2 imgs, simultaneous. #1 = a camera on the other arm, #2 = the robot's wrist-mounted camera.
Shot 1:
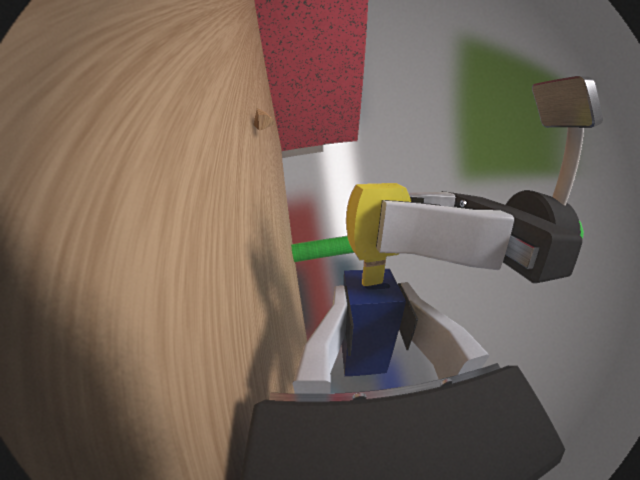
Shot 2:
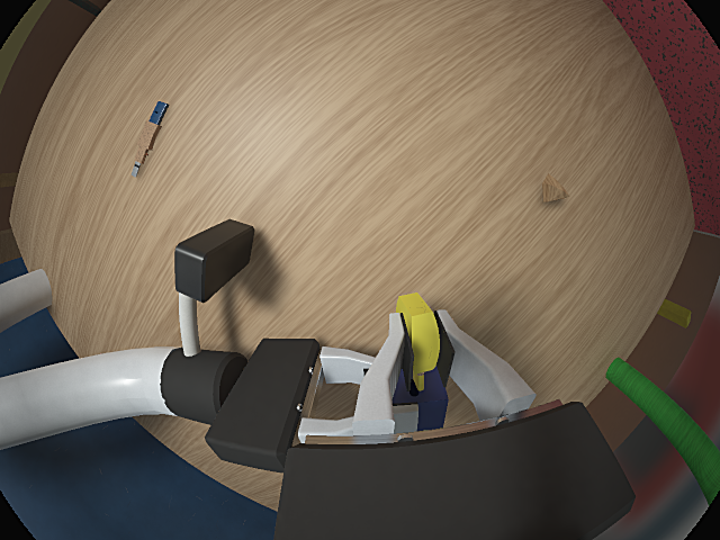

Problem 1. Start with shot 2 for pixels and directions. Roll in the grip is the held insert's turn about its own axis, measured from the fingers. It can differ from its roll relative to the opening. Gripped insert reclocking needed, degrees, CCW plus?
-7°

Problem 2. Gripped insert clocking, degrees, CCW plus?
+7°

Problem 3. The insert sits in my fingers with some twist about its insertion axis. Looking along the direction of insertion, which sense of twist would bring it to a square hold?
Clockwise

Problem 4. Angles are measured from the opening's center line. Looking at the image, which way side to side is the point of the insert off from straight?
Right

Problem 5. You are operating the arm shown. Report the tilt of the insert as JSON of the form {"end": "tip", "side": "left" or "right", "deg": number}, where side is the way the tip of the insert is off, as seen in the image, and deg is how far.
{"end": "tip", "side": "right", "deg": 3}

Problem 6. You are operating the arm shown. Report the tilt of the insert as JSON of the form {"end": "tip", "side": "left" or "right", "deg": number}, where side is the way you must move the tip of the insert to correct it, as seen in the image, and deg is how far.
{"end": "tip", "side": "left", "deg": 3}

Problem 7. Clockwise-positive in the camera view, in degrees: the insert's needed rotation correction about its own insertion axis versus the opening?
11°

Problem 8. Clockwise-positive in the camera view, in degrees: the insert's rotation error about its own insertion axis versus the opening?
-11°

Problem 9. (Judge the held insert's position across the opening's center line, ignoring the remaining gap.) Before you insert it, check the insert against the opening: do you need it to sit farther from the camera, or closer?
Closer

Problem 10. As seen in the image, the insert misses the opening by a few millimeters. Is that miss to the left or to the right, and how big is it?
To the right, 3 mm

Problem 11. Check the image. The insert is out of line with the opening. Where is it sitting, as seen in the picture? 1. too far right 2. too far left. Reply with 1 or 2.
1
